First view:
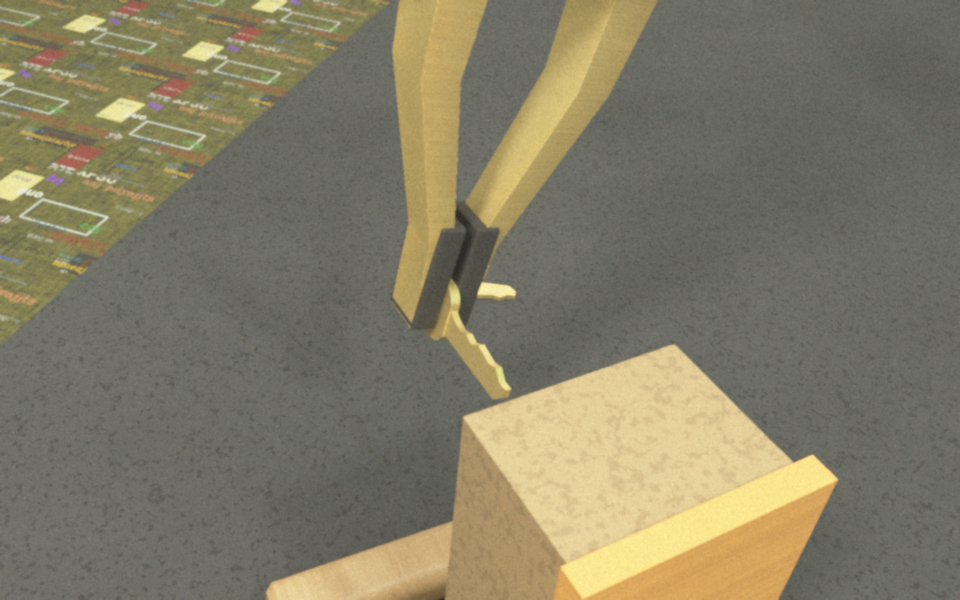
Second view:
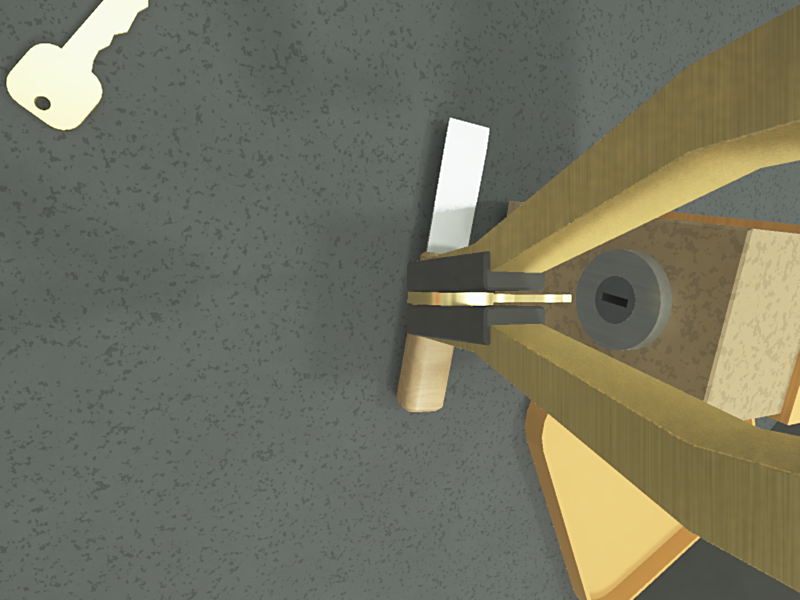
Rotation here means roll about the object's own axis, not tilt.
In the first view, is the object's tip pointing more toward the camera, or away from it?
Toward
